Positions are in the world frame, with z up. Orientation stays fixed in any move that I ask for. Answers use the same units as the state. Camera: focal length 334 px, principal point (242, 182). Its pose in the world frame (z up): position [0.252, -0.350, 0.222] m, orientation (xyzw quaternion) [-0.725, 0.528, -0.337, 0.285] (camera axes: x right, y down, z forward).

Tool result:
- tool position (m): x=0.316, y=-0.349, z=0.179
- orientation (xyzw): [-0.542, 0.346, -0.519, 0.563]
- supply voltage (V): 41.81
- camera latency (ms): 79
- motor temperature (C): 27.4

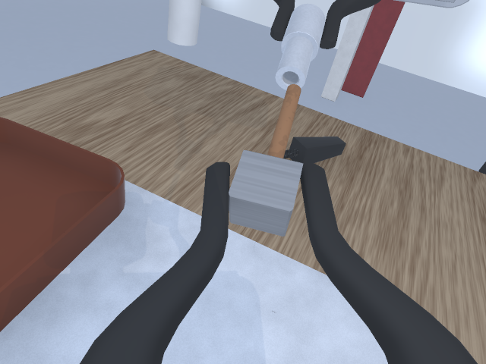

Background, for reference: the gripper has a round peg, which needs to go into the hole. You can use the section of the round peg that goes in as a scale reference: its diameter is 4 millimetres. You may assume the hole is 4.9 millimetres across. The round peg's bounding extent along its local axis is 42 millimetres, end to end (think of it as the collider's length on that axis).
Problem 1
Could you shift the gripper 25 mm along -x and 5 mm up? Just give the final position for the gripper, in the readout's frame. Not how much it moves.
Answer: x=0.291, y=-0.349, z=0.184

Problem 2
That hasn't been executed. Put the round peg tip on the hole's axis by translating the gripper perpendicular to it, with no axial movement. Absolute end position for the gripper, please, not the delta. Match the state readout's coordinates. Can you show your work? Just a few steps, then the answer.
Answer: Now at x=0.316, y=-0.349, z=0.179
Move by x=0.001, y=0.002, z=-0.002
x: 0.316 + 0.001 = 0.317
y: -0.349 + 0.002 = -0.347
z: 0.179 - 0.002 = 0.177
=> x=0.317, y=-0.347, z=0.177

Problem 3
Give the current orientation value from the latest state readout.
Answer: [-0.542, 0.346, -0.519, 0.563]
